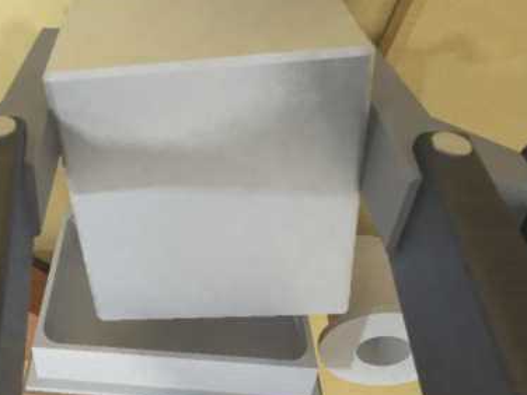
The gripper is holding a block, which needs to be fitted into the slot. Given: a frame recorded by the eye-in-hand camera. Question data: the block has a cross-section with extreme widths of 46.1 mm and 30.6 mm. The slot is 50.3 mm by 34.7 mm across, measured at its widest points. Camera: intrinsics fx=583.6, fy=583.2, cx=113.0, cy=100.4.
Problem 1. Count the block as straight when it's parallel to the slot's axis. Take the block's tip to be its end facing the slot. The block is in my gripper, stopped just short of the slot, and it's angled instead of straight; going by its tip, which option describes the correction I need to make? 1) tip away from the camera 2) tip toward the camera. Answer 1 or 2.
1
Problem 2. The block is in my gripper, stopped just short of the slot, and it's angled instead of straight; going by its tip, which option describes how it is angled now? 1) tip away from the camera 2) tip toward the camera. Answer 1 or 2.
2
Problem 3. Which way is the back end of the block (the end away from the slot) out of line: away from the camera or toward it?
Away from the camera
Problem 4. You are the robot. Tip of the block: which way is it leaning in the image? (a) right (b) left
a
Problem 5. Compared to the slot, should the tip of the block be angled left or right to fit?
Left.
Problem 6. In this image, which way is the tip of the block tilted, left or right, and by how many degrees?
Right, 6 degrees
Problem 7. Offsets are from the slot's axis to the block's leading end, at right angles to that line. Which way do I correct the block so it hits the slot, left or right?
left
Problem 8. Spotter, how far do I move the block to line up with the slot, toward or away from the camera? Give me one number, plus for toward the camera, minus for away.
+1.9 mm
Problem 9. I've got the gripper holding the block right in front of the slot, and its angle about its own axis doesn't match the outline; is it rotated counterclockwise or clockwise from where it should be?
It's rotated 2° counterclockwise from where it should be.
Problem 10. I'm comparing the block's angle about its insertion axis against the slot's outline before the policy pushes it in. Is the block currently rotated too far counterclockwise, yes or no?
Yes.
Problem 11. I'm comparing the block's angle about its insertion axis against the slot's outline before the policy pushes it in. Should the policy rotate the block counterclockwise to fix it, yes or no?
No.
